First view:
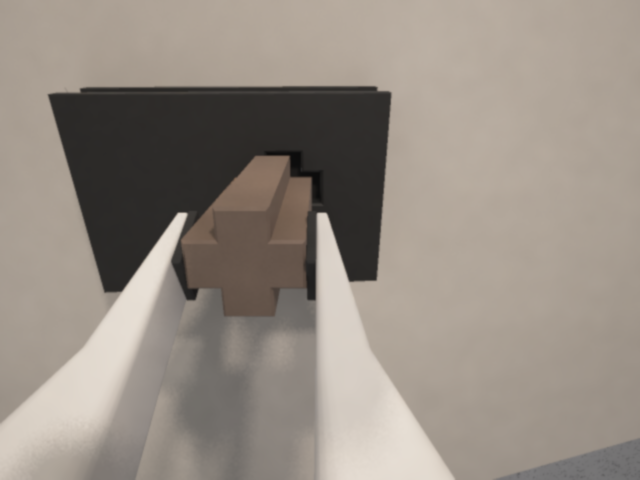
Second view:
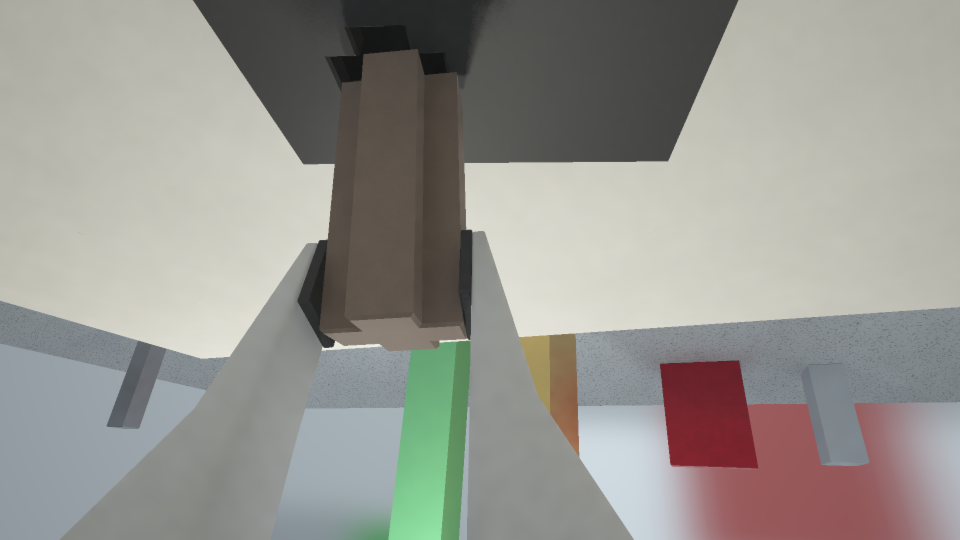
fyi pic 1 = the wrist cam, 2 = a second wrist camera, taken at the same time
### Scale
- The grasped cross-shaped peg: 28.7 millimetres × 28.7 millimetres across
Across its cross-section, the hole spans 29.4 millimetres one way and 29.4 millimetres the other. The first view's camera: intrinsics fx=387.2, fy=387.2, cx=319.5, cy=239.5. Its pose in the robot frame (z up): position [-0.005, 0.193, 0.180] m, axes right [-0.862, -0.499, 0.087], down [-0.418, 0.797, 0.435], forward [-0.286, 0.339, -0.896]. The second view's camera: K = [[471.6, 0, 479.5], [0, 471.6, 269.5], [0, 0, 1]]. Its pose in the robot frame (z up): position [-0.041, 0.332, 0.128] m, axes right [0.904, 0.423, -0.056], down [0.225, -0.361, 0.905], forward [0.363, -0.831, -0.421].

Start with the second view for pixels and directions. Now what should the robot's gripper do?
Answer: Tilt the grasped cross-shaped peg's back end 6.0° to the left, pivoting on its tip. Shift the grasped cross-shaped peg 0.39 cm to the left and 0.12 cm away from the viewer. Then slide it straight in.

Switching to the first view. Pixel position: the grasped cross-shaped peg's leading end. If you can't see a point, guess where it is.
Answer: (274, 193)

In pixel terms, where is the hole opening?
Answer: (285, 189)

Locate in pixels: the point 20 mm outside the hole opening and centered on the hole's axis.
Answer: (285, 207)

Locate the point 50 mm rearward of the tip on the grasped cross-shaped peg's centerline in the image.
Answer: (254, 242)

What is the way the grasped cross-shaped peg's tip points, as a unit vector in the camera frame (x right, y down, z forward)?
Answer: [0.00, -0.38, 0.93]

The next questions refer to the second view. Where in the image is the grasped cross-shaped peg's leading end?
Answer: (404, 93)

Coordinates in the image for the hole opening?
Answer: (392, 78)

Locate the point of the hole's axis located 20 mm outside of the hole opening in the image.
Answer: (381, 137)

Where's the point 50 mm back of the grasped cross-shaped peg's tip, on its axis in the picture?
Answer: (399, 272)

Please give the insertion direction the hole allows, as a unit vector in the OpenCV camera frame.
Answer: [0.06, -0.91, 0.42]

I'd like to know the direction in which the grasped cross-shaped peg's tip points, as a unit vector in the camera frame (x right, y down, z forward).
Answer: [-0.04, -0.93, 0.37]

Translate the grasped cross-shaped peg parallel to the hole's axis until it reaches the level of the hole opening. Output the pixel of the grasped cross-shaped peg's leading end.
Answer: (407, 78)

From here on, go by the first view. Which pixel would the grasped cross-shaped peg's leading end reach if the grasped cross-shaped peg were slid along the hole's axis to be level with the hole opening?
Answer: (274, 188)
